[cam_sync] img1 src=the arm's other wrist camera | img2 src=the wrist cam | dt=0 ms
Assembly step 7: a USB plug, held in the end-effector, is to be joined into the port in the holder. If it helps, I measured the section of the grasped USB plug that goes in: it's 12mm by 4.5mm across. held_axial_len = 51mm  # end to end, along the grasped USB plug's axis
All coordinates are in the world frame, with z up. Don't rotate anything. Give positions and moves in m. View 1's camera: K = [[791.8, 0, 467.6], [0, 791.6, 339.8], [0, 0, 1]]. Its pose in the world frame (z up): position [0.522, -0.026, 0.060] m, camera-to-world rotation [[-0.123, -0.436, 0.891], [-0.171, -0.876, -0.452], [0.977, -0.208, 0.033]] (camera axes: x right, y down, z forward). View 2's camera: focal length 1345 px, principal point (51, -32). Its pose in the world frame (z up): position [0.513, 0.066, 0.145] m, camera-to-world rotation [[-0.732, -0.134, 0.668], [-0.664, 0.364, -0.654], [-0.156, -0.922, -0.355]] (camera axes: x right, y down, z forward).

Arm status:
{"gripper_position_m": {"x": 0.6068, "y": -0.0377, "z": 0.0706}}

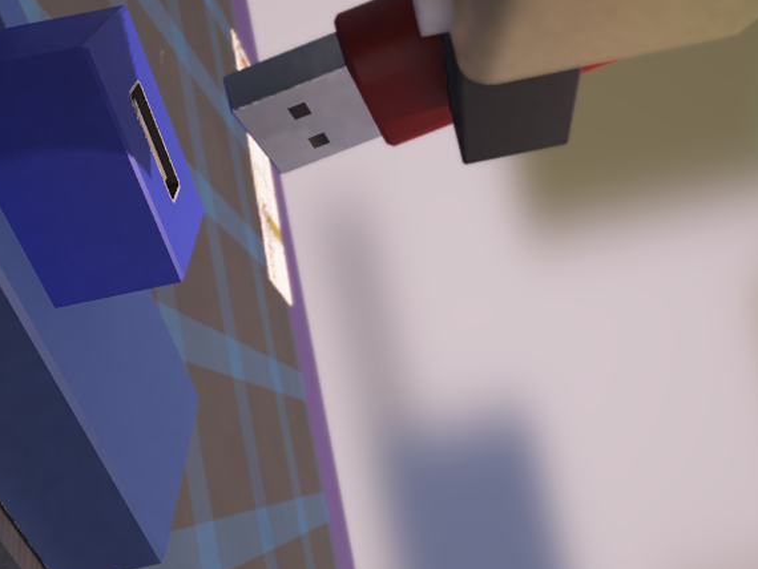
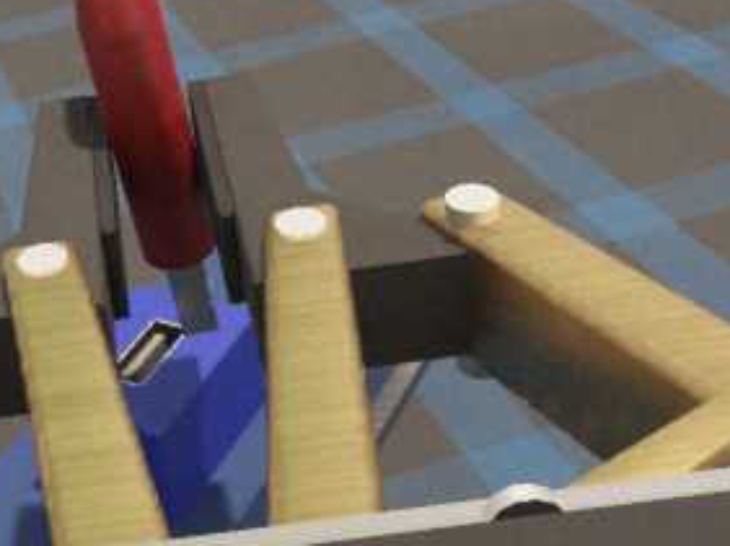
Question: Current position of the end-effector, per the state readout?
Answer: {"x": 0.6068, "y": -0.0377, "z": 0.0706}
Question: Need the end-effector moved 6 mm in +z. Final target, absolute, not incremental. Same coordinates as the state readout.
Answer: {"x": 0.6068, "y": -0.0377, "z": 0.0766}
